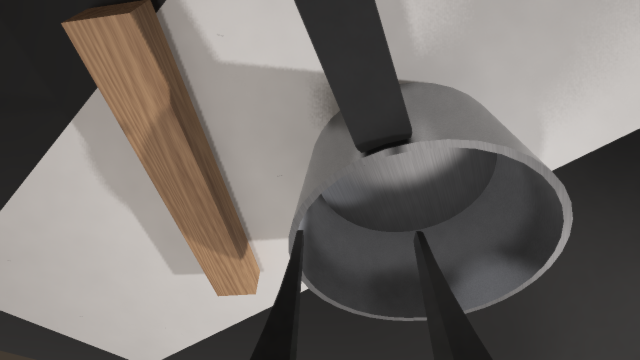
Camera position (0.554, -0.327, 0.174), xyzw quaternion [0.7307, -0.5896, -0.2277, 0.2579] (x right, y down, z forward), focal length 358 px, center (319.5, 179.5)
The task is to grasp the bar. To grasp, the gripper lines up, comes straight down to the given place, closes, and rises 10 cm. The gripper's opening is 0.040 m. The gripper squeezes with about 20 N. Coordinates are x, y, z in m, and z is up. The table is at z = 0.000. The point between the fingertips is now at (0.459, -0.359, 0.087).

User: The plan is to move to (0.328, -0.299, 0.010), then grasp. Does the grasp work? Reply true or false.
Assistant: true

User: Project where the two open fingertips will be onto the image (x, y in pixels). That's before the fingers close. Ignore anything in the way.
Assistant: (200, 256) and (253, 257)
